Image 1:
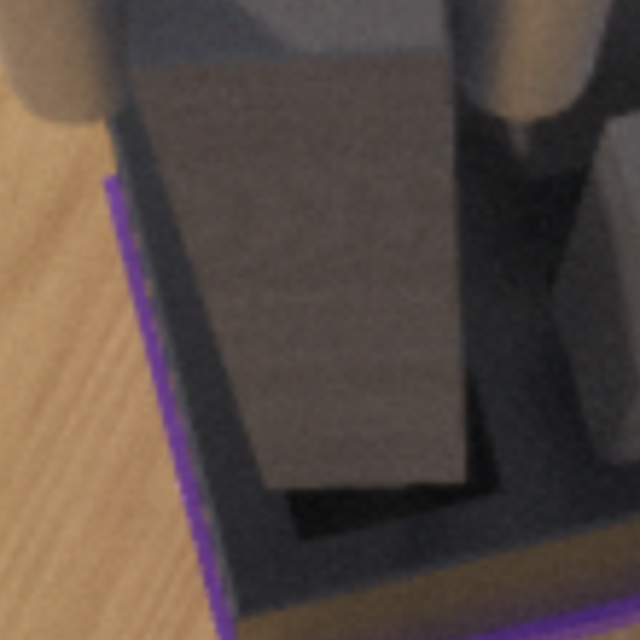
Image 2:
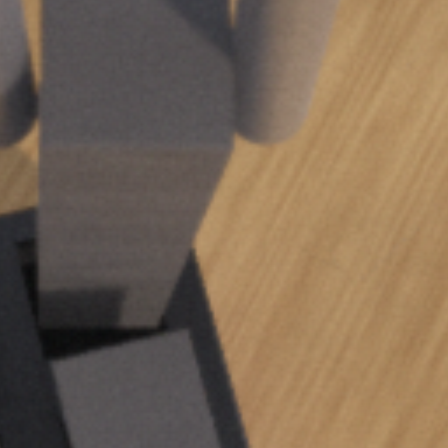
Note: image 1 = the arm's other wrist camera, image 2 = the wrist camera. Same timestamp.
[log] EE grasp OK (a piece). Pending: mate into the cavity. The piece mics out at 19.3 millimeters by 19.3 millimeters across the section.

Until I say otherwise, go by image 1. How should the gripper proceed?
Swing the piece's tail end 4.8° to the right and 3.1° toward the viewer, pivoting on its tip. Twist it 13.5° anticlockwise, as seen from its tail end. Move the piece 1.3 mm to the right. Then slide it straight in.

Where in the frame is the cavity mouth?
(374, 418)

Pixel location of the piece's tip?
(363, 392)

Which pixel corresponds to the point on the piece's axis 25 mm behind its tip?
(347, 294)

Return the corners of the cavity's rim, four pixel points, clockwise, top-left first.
(246, 344), (449, 294), (505, 492), (298, 544)

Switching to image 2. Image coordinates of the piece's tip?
(96, 269)

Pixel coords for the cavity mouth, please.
(90, 286)

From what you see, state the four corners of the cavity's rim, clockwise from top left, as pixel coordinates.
(14, 242), (136, 212), (168, 330), (43, 361)

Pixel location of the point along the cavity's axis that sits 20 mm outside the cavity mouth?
(86, 247)

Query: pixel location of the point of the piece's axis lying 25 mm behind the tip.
(105, 226)

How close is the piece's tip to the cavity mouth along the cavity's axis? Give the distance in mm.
9.2 mm

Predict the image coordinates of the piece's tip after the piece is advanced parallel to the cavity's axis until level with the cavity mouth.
(98, 286)

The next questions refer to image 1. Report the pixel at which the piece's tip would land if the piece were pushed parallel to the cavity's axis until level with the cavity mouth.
(361, 417)

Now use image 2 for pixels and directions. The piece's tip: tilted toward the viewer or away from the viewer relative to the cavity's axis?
away

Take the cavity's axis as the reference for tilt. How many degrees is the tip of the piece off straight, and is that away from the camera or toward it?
4.0°, away from the camera

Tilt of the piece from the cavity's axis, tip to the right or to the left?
left

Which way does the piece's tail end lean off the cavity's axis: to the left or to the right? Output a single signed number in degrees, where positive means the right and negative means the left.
4.1
